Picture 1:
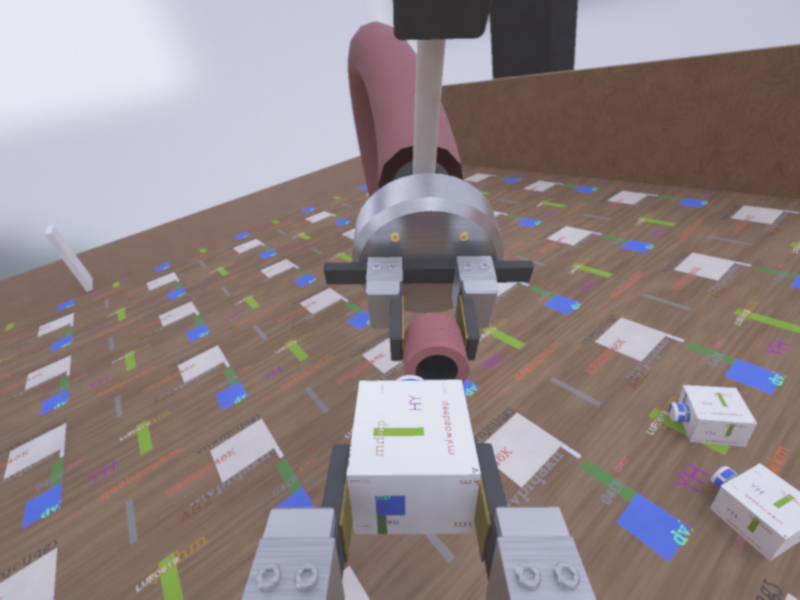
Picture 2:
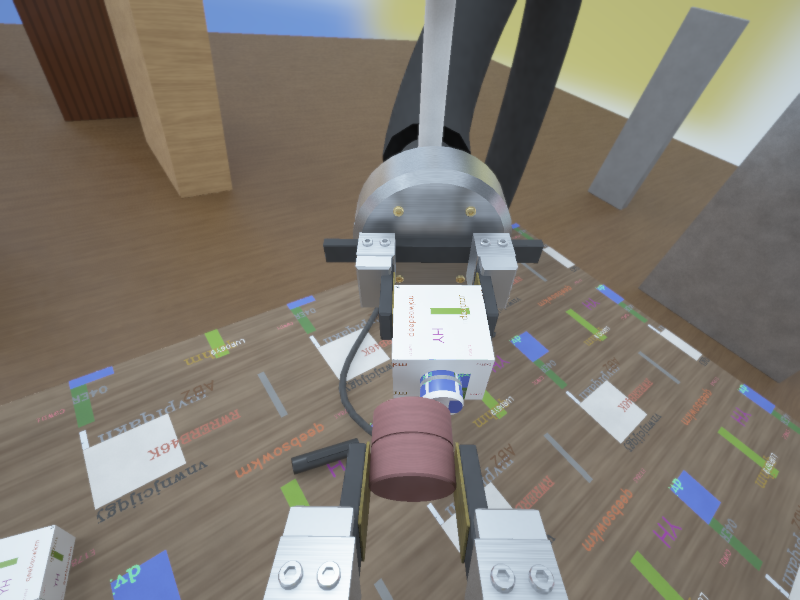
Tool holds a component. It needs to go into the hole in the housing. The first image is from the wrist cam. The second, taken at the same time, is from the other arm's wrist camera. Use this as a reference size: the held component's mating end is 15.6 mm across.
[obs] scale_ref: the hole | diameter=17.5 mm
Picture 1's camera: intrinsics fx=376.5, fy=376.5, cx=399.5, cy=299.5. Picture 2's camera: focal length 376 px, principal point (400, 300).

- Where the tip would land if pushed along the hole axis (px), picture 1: (409, 380)
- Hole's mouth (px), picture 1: (436, 371)
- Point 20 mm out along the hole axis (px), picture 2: (411, 365)
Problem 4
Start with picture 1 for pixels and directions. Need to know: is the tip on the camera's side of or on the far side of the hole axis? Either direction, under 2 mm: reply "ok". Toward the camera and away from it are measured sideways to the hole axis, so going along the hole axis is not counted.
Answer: Far side
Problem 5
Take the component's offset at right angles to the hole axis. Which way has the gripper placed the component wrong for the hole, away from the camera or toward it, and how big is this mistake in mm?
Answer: Away from the camera, 3.7 mm.
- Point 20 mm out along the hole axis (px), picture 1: (441, 408)
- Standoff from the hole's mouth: 5.3 mm
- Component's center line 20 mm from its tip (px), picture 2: (438, 360)
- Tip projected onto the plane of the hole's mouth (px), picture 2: (443, 420)
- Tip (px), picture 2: (442, 407)
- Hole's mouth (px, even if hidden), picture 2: (411, 414)
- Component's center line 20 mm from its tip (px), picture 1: (411, 429)
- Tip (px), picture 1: (409, 389)
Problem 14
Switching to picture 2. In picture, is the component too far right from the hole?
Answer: Yes
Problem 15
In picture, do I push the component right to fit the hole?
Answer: No
